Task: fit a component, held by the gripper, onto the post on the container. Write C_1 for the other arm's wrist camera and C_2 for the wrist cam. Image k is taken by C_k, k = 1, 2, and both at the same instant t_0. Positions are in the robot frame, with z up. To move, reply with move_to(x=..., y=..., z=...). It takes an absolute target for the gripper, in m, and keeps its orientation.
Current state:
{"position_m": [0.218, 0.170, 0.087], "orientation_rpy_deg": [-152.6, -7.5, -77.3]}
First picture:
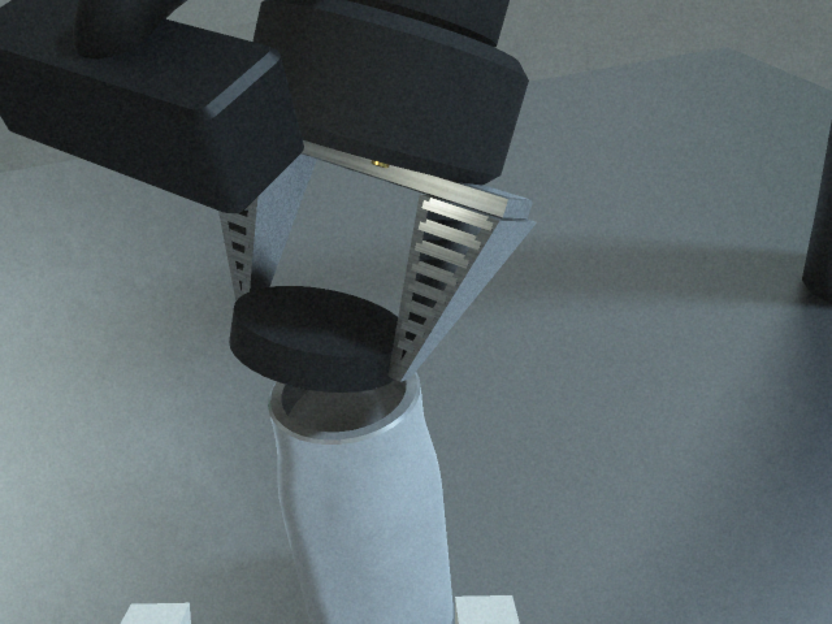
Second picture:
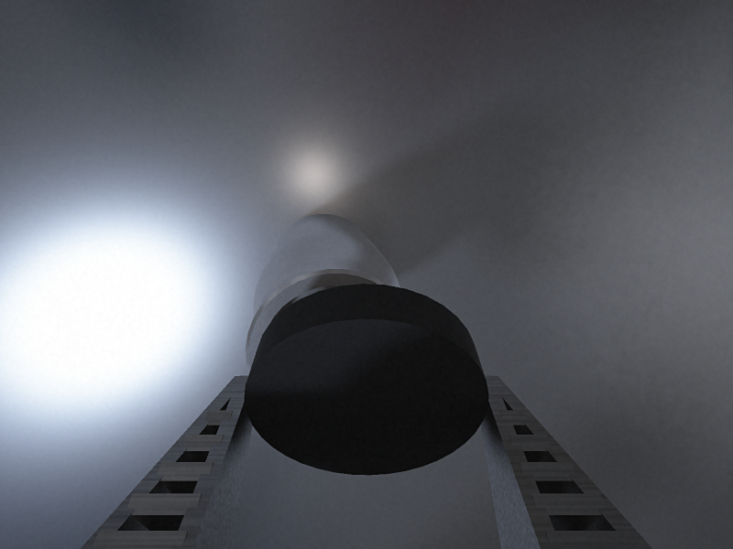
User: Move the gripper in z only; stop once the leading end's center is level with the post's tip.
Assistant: move_to(x=0.218, y=0.170, z=0.073)
